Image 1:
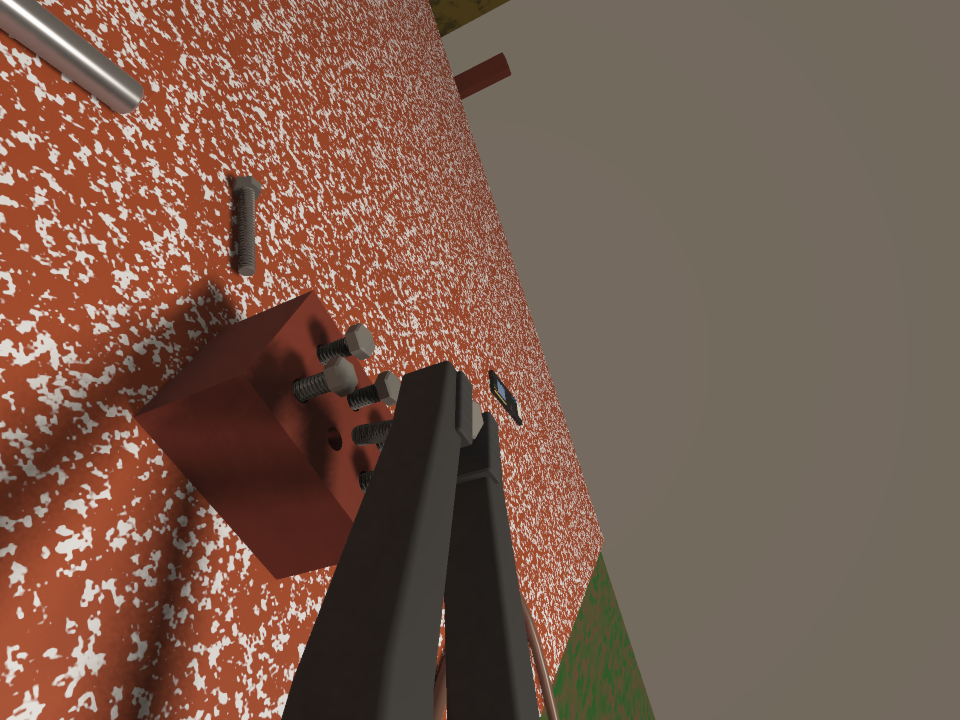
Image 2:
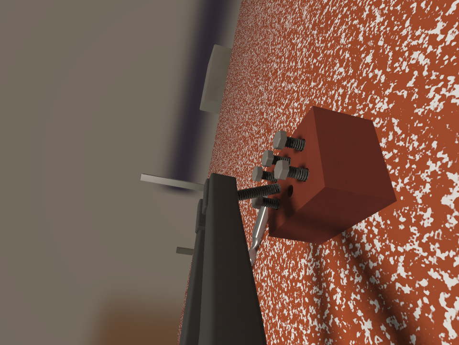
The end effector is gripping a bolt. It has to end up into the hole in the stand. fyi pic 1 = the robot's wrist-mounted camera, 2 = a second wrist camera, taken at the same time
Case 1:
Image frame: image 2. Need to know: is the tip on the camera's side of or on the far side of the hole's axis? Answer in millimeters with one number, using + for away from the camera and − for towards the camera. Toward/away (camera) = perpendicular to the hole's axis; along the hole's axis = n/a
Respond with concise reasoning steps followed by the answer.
Image 2: tip at (278, 188), hole at (290, 191)
Image 1: tip at (358, 435), hole at (334, 438)
Let g be the gap along the axis, d the offset away from image 2's camera, and s the offset downward in image 2
s ≈ -0.4 mm
In image 2 it looks 6.4 mm out along the axis: 0.92 g + 0.4 d = 6.4
In image 1 it looks 1.3 mm across the axis (down is positive): -1.0 d - 0.04 s = 1.3
Solving: g = 7.5 mm, d = -1.3 mm
Final answer: -1.3
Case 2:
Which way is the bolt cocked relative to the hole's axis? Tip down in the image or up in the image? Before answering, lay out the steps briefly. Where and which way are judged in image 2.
Tip at (278, 188)
20 mm back along its center line: (244, 194)
If it were straight, that would be at (243, 181)
The difference has a component of 12.4 px down in the image
At about 1.88 px/mm, that's 12.4 / 1.88 = 6.6 mm
Its tail end leans asin(6.6 / 20) = 19° that way, so its tip points up in the image
Final answer: up
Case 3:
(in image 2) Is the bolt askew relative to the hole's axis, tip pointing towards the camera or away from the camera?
away
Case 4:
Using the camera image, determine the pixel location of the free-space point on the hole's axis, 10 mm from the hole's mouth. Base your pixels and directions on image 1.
(364, 429)
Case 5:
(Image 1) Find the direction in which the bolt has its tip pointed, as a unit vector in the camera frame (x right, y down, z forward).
[-0.78, 0.19, 0.60]
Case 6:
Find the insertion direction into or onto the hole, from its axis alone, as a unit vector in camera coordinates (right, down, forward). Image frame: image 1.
[-0.90, 0.32, 0.30]
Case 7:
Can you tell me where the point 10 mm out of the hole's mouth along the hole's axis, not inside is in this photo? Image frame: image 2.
(273, 187)
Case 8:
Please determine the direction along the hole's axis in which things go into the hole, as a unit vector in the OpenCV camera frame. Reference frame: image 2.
[0.97, 0.19, 0.17]
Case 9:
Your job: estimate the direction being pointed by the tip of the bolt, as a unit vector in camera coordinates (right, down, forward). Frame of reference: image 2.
[0.95, -0.15, 0.28]
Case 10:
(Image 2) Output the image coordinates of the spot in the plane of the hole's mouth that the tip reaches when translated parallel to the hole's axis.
(291, 190)
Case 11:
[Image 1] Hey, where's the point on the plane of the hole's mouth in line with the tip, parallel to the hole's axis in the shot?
(336, 442)
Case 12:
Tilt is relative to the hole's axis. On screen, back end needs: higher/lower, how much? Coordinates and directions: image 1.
Higher, 6°
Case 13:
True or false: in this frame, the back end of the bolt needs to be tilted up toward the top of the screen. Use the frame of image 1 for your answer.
True
